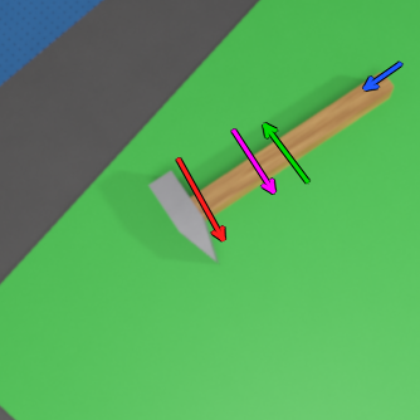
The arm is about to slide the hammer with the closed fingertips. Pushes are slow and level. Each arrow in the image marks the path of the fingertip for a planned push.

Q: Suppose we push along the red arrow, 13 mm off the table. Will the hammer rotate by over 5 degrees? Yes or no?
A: Yes
